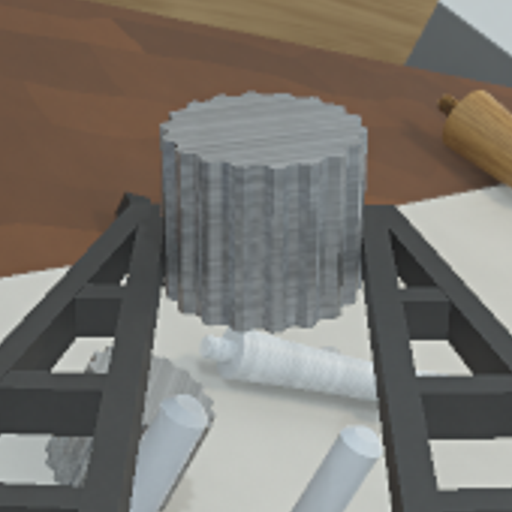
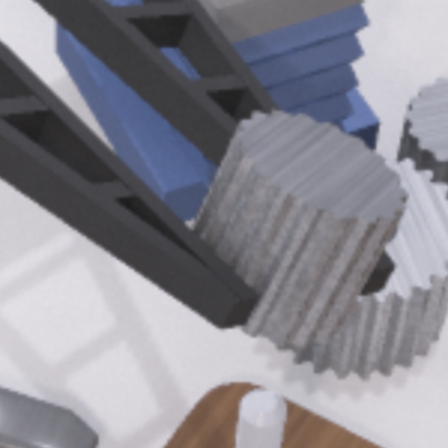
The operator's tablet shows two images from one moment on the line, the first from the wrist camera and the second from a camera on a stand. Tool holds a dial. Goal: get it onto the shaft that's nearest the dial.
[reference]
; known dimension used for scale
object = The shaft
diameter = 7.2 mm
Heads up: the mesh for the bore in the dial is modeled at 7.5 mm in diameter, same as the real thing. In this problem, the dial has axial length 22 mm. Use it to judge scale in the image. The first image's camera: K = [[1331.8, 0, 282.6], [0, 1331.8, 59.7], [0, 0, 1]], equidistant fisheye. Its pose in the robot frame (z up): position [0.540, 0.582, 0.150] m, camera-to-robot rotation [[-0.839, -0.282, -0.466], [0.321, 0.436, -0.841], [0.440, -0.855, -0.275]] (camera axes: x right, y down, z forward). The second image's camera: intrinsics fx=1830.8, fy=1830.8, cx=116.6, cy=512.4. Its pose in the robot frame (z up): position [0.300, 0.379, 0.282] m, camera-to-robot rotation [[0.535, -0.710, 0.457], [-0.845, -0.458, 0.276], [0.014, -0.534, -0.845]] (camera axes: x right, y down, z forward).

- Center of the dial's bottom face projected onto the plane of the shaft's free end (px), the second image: (248, 386)
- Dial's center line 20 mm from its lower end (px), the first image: (263, 142)
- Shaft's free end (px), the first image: (189, 403)
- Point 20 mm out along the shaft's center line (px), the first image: (251, 291)
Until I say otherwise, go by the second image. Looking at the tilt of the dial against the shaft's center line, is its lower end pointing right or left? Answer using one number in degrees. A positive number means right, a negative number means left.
-17
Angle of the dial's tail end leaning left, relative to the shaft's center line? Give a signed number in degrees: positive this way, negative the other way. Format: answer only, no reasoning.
-17
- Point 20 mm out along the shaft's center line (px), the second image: (275, 321)
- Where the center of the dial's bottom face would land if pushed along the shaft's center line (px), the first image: (188, 418)
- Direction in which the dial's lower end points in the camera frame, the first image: [-0.01, 0.95, 0.32]
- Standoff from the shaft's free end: 23 mm
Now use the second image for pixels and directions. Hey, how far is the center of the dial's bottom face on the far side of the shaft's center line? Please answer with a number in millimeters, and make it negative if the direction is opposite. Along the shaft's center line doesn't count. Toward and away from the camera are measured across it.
3
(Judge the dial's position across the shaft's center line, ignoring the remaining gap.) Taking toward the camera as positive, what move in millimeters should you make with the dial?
3 mm
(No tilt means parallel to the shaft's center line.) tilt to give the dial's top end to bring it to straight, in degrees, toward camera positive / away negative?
+19°
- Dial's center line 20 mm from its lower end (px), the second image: (317, 176)
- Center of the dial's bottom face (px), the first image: (262, 284)
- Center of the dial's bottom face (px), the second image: (260, 289)
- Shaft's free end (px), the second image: (264, 402)
